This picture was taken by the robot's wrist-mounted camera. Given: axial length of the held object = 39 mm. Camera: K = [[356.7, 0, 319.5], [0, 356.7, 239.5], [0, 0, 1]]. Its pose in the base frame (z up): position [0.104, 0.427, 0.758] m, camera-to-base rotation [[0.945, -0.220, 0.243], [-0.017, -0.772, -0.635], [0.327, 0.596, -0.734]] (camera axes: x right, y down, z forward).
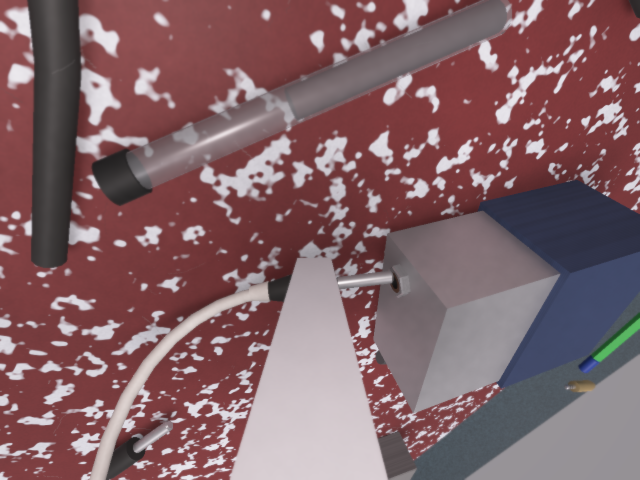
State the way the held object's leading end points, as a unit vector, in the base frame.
[0.97, 0.07, 0.25]
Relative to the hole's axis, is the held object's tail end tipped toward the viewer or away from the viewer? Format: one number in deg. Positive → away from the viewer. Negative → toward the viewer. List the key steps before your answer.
If it were straight, the held object would be seen about 66° from end-on
It's seen about 79° from end-on
Its tail end leans 79 - 66 = 13° away from the viewer, so its leading end points toward the viewer
=> 13
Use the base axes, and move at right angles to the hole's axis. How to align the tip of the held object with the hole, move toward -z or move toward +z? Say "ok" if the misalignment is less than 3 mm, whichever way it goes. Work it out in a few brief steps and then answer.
Move toward the bottom of the picture ≈ 1.8 mm, along [0.00, -0.64, 0.77]
Move away from the viewer ≈ 1.3 mm, along [0.00, -0.77, -0.64]
z: 1.8 × 0.77 + 1.3 × -0.64 = 0.6 mm
=> ok
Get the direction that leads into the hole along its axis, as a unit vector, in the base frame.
[1.00, 0.00, 0.00]
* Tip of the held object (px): (392, 276)
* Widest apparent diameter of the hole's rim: 14 px
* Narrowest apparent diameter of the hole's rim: 6 px
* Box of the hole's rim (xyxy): [390, 275, 397, 289]
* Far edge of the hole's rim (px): (391, 282)
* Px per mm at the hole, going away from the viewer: 1.3
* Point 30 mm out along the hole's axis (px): (304, 307)
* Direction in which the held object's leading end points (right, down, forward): [0.99, -0.12, 0.00]
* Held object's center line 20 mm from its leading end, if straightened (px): (333, 292)
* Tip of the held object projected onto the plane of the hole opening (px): (394, 276)
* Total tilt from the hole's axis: 15°
